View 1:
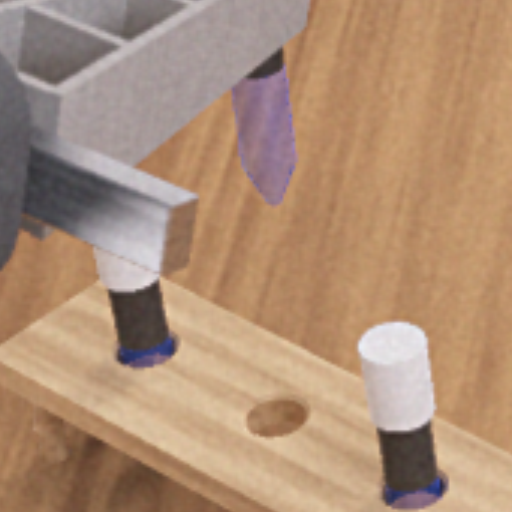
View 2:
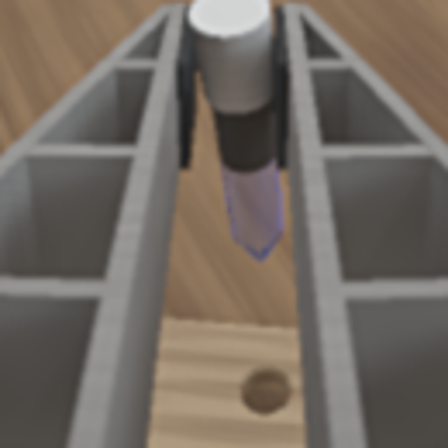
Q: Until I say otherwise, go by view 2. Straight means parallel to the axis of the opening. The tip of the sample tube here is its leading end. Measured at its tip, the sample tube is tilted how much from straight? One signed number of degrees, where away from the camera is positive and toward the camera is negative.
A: -1.6°
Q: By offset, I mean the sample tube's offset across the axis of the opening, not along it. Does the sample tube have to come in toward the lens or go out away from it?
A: in
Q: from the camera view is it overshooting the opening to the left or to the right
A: to the right
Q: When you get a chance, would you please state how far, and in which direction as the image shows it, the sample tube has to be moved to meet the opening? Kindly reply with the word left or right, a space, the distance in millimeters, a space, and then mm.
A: left 3.7 mm
